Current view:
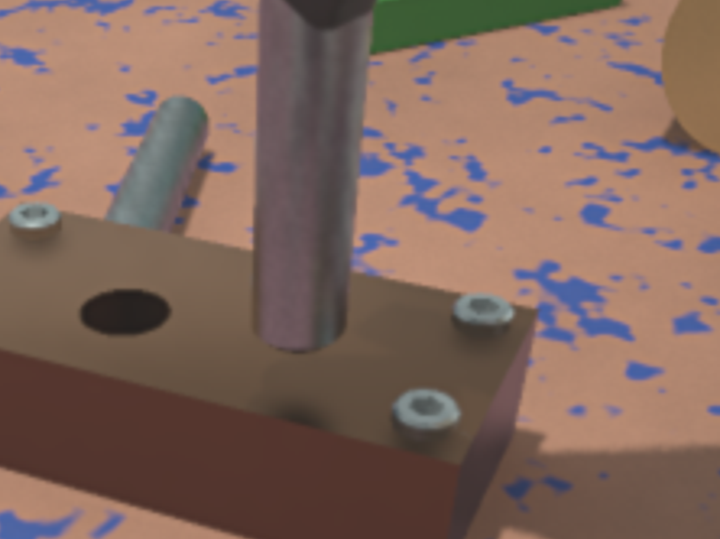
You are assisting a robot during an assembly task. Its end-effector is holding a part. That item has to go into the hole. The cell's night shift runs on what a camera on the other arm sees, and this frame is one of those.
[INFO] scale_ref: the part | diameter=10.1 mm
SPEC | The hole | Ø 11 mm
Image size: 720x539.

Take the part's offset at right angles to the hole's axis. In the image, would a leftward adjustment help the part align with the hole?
Yes

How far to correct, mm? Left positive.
19.5 mm

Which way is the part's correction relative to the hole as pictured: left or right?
Left

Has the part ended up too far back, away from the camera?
No

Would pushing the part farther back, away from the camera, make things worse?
No

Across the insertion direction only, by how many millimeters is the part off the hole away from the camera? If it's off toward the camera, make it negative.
-14.8 mm
